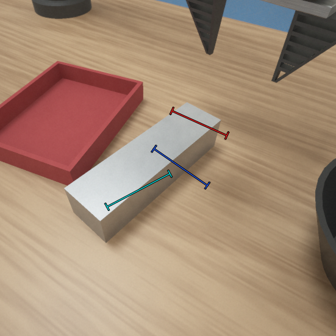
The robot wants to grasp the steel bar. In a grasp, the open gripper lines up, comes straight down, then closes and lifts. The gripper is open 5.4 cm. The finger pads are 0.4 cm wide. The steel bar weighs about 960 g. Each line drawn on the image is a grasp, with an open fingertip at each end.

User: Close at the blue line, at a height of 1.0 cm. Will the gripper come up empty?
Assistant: Yes
